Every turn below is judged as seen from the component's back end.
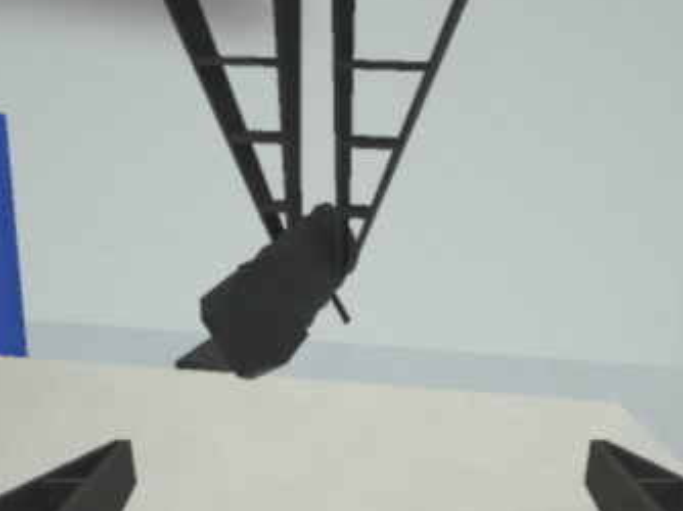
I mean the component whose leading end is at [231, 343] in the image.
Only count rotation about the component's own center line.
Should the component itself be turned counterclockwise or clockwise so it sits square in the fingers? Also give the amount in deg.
Counterclockwise, 30 degrees
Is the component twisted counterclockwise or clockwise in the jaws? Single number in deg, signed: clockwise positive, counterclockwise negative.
30
